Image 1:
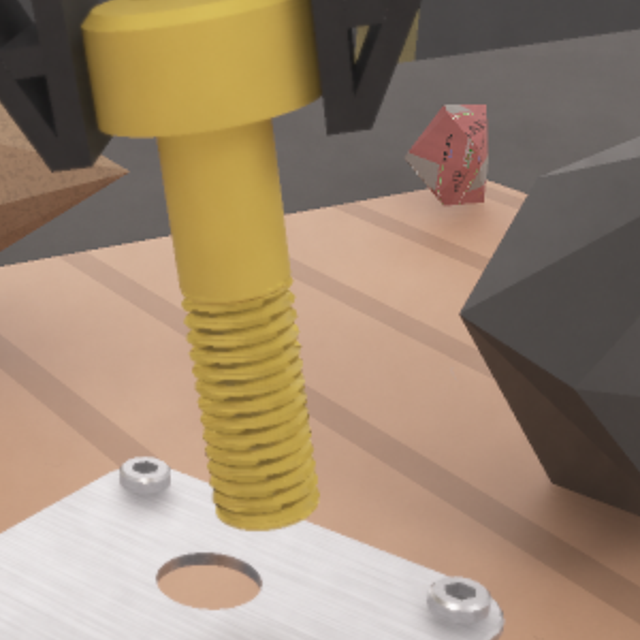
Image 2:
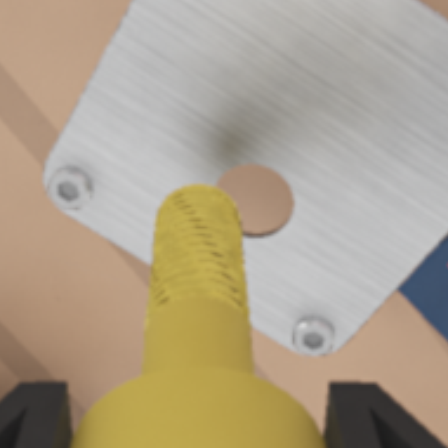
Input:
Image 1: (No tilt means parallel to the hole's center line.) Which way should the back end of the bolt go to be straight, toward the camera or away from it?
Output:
Toward the camera, by 2°.
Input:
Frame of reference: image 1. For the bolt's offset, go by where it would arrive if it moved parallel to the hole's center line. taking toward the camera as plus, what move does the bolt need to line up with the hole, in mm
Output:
-3 mm
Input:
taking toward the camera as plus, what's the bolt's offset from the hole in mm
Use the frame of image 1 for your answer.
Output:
+3 mm
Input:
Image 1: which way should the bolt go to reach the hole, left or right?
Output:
left
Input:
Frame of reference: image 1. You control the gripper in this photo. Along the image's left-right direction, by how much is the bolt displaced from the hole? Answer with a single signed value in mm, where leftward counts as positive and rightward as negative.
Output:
-6 mm
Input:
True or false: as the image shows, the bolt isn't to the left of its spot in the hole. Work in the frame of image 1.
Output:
True
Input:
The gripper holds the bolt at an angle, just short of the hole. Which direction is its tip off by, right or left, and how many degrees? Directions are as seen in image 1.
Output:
Right, 10 degrees
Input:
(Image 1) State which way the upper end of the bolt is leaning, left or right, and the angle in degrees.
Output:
Left, 10 degrees
